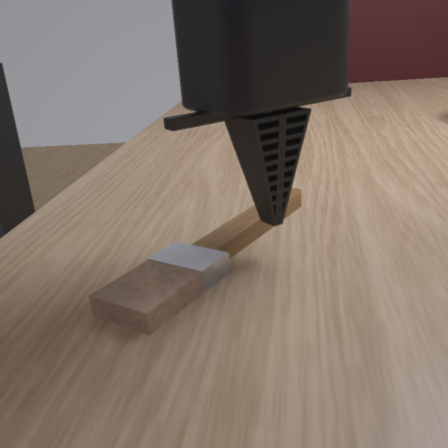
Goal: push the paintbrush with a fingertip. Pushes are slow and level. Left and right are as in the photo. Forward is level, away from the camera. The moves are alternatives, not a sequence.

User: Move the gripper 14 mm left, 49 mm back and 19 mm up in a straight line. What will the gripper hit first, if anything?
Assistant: Nothing

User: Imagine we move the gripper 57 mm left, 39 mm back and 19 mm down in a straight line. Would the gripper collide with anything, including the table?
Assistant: Yes

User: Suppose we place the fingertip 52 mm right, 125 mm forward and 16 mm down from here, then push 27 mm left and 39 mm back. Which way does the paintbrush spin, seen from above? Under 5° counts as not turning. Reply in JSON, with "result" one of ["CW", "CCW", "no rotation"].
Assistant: {"result": "no rotation"}

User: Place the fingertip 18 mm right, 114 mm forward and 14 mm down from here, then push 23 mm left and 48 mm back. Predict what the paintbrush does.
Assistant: It slides along with almost no turn.

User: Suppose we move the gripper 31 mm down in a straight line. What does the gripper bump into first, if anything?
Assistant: The table

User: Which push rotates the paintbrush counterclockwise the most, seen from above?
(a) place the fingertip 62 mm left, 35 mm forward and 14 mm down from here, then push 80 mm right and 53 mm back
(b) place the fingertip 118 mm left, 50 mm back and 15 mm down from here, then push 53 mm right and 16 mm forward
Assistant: (b)

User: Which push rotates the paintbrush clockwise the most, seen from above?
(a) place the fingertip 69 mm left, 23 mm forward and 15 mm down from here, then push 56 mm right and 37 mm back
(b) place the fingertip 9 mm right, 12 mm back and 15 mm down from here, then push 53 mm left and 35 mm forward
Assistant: (a)

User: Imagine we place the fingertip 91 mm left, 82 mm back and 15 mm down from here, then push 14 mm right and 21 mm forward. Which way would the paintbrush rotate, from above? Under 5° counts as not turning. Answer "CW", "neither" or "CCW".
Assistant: neither

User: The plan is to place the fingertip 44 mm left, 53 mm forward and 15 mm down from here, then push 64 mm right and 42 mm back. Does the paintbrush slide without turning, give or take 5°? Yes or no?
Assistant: No

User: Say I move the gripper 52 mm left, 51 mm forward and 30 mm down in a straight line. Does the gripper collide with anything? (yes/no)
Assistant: yes

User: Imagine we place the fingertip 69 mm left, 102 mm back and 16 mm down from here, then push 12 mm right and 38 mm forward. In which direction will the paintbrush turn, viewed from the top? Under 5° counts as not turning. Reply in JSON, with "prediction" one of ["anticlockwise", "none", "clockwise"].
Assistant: {"prediction": "none"}
